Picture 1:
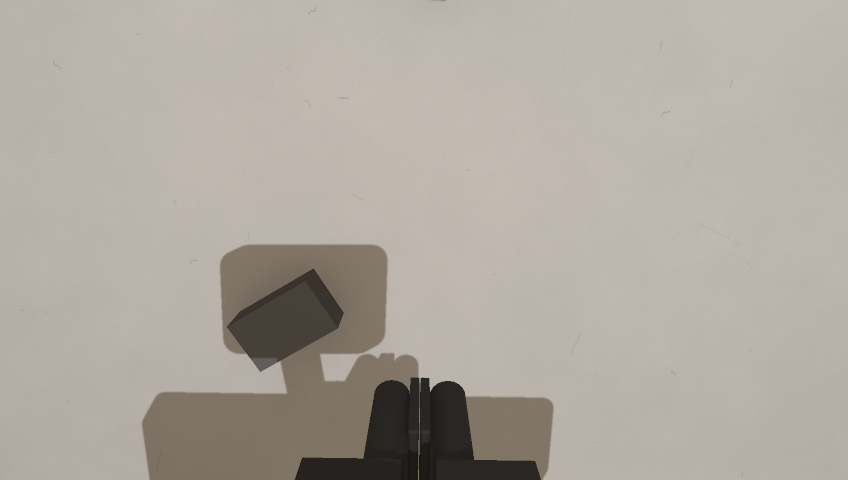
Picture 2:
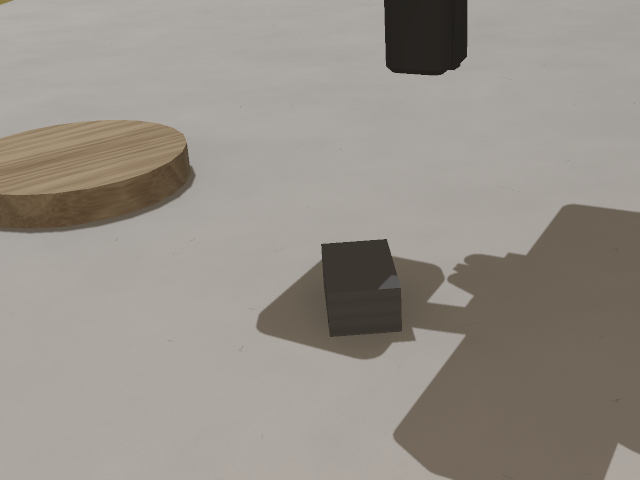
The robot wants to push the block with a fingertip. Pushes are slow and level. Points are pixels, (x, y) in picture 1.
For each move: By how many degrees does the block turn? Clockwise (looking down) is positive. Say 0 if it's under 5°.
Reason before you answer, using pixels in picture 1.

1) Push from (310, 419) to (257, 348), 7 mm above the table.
Center of mass: (287, 319)
Looking along the push, its line passes 16 mm left of the center of mass.
Pushing on the left turns it clockwise.
Answer: 39
